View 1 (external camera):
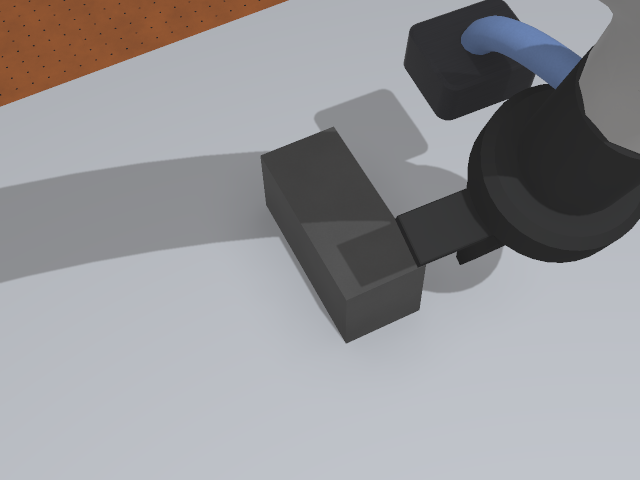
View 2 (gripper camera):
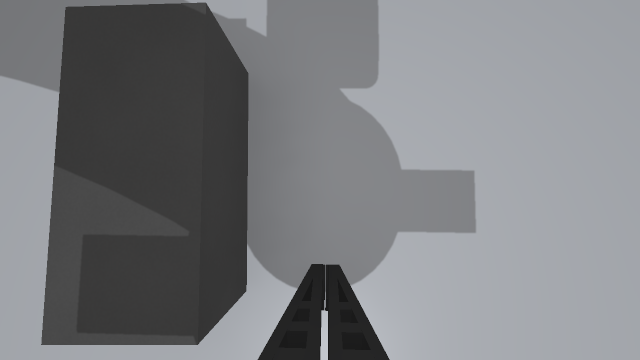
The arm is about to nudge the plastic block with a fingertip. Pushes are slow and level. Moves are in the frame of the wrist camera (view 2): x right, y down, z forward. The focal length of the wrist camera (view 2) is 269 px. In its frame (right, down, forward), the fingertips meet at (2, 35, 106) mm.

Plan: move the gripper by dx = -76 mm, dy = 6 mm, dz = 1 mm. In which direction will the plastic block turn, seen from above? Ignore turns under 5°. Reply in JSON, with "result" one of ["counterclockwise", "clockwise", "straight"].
{"result": "clockwise"}

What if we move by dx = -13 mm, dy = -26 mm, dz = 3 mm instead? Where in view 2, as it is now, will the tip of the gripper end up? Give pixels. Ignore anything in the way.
(294, 204)

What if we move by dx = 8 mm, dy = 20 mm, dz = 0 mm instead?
(344, 321)

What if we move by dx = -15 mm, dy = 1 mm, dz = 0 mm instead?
(288, 272)

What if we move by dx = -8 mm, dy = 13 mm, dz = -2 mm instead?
(304, 304)
